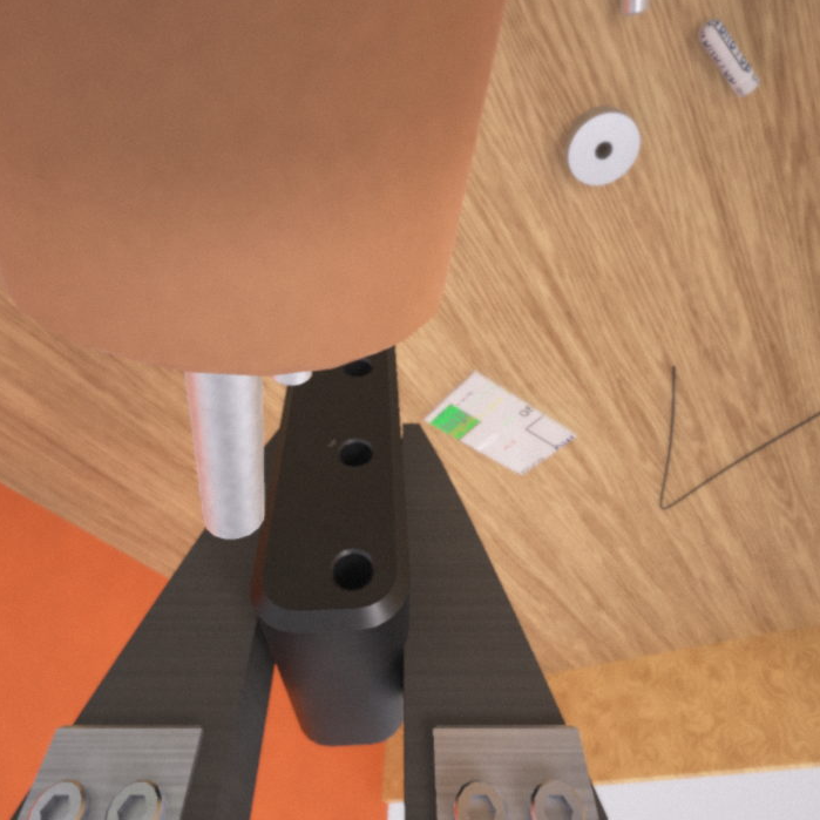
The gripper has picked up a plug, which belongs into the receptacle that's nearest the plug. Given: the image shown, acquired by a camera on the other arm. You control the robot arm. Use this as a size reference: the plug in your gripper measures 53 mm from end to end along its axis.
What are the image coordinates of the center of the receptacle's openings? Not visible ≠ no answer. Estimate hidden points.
[354, 504]
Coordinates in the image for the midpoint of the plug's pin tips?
[267, 435]
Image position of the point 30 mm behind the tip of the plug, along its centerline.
[262, 33]
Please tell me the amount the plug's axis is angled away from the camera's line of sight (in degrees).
47.6°
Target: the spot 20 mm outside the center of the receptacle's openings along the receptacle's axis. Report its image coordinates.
[343, 392]
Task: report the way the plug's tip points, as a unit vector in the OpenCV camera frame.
[-0.14, 0.78, 0.60]
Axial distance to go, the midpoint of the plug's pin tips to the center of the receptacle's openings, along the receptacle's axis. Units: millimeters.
23.4 mm
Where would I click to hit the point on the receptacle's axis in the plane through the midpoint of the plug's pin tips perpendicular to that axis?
[341, 367]
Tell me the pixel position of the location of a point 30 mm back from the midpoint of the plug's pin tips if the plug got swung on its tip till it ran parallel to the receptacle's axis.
[169, 30]
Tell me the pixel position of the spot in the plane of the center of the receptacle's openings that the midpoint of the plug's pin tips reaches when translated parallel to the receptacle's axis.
[299, 572]
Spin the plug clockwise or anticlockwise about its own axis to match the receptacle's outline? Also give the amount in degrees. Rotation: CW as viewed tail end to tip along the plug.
anticlockwise, 5.9°
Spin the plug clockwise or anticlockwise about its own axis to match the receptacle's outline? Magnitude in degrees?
anticlockwise, 5.9°
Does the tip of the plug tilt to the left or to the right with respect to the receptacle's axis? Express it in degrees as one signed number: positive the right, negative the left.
-9.0
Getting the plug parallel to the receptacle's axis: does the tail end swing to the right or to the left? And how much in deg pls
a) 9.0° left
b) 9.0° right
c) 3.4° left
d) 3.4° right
a
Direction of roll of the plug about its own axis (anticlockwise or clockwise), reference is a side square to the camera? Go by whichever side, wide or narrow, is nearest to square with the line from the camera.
clockwise
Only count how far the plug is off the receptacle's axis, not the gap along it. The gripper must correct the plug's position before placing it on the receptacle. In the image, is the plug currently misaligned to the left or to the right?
To the left
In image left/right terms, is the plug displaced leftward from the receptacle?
Yes
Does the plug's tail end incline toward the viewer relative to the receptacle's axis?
no
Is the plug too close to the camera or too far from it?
Too close
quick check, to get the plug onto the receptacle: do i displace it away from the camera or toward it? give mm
away from the camera, 8.3 mm
